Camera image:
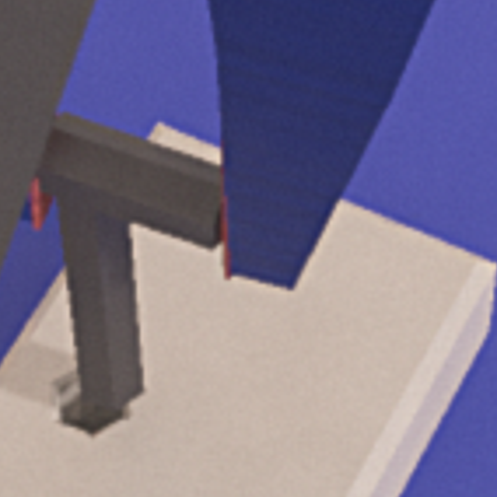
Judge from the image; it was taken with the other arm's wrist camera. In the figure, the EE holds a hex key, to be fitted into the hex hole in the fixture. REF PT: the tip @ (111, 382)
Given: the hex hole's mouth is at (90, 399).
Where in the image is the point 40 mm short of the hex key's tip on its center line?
(88, 166)

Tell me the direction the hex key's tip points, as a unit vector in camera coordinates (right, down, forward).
[-0.05, 0.47, 0.88]

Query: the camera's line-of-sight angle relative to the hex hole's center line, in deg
31°

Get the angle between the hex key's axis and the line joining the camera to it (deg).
31°

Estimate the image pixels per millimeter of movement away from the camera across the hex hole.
7.9

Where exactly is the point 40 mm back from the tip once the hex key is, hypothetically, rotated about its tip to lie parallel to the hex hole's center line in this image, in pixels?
(89, 162)

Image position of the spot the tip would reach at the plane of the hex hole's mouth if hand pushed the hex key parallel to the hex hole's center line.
(112, 398)

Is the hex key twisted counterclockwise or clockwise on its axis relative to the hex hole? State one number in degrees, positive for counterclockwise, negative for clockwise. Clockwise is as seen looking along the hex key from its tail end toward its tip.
4

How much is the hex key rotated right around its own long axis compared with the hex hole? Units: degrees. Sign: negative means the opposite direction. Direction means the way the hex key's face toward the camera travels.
4

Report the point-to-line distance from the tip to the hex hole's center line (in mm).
2 mm
